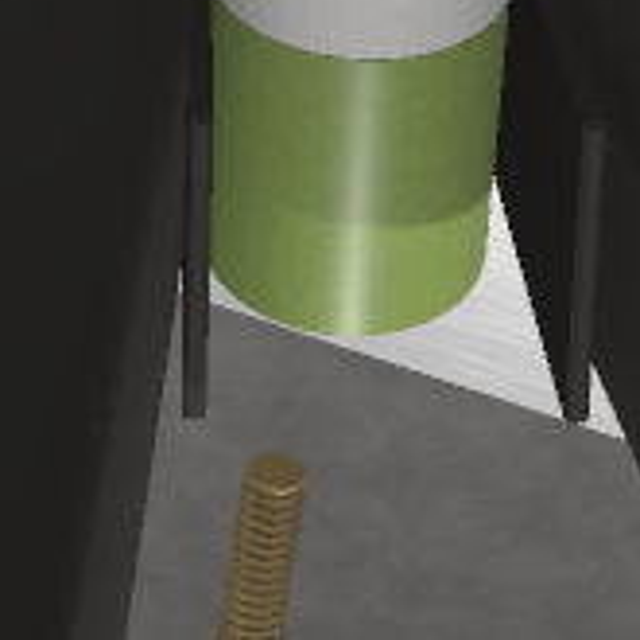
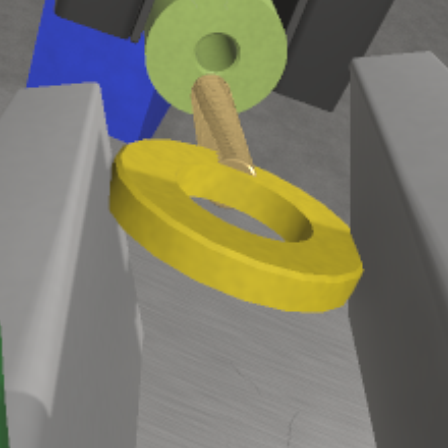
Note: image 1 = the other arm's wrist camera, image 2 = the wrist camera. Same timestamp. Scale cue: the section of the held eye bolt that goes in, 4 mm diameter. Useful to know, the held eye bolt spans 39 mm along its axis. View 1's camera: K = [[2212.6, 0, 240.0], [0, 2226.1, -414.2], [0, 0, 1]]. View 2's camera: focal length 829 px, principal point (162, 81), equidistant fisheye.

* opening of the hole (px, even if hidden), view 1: (342, 236)
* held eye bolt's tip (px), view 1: (277, 469)
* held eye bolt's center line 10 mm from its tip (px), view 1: (253, 613)
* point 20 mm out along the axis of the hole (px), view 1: (327, 494)
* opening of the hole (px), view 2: (216, 54)
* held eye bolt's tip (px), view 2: (210, 92)
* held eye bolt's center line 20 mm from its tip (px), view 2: (225, 161)
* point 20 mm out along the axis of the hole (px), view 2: (237, 141)
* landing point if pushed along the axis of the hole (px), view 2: (197, 29)
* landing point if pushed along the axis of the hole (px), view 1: (287, 260)
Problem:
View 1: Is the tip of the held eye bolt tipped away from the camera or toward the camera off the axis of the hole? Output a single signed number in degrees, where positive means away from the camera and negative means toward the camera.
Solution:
11
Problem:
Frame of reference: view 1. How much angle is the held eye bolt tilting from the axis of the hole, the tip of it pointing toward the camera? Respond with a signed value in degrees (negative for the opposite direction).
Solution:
-11
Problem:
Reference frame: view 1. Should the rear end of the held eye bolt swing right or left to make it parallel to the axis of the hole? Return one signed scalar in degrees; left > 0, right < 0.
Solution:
-6
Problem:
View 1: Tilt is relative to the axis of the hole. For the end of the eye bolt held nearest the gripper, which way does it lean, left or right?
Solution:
left
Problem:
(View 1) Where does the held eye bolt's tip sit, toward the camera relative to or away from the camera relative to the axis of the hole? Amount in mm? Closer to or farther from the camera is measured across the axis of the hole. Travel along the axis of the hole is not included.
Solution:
toward, 2.5 mm
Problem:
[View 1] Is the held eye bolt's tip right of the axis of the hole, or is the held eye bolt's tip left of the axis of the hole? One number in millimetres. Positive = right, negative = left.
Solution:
-3.2
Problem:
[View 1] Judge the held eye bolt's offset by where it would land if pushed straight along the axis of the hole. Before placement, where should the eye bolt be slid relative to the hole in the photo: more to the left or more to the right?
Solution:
It should be slid more to the right.
